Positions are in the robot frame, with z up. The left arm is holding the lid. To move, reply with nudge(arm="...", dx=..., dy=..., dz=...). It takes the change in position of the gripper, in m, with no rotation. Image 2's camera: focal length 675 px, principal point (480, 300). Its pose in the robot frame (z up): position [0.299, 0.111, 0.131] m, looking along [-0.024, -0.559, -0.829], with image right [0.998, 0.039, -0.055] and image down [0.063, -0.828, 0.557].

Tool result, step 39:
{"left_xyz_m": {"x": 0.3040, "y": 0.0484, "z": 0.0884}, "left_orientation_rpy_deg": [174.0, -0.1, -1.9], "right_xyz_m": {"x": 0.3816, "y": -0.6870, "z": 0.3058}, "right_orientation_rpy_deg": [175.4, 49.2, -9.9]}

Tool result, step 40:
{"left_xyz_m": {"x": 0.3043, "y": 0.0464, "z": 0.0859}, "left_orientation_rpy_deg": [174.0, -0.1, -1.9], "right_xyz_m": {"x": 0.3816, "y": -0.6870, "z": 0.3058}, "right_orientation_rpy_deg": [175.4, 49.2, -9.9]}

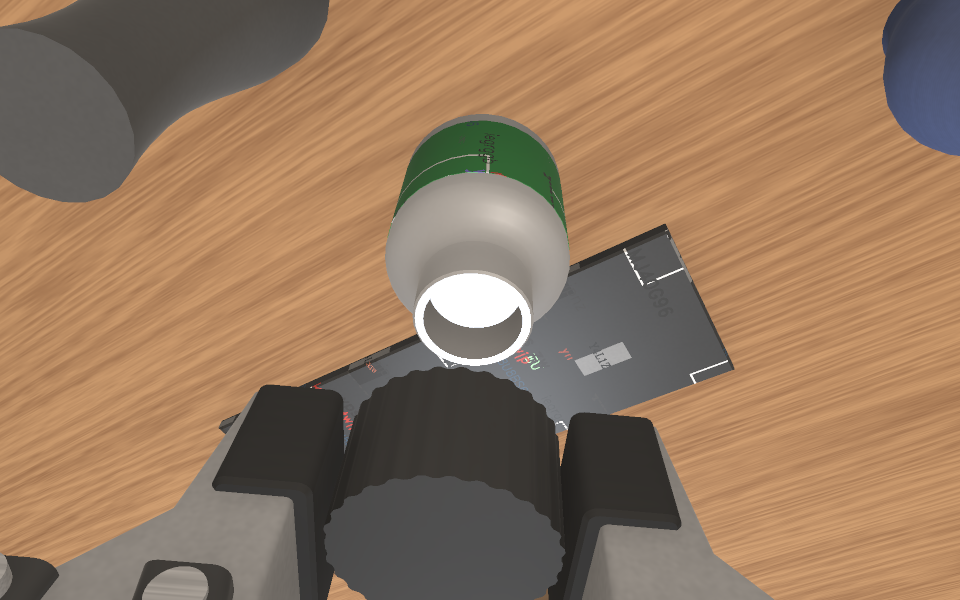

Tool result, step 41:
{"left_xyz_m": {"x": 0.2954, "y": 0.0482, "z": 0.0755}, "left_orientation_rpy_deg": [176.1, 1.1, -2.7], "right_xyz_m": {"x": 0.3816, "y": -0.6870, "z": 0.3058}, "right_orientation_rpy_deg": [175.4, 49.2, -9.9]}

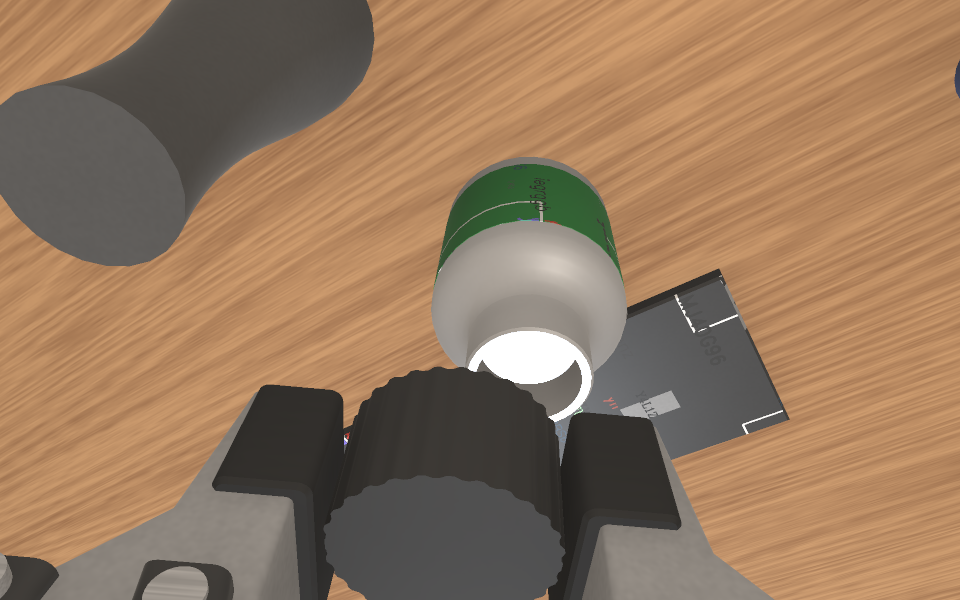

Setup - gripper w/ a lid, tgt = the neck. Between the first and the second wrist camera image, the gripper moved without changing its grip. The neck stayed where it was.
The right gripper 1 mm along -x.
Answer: nudge(arm="right", dx=-0.0010, dy=0.0000, dz=0.0000)

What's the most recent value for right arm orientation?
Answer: [175.4, 49.2, -9.9]
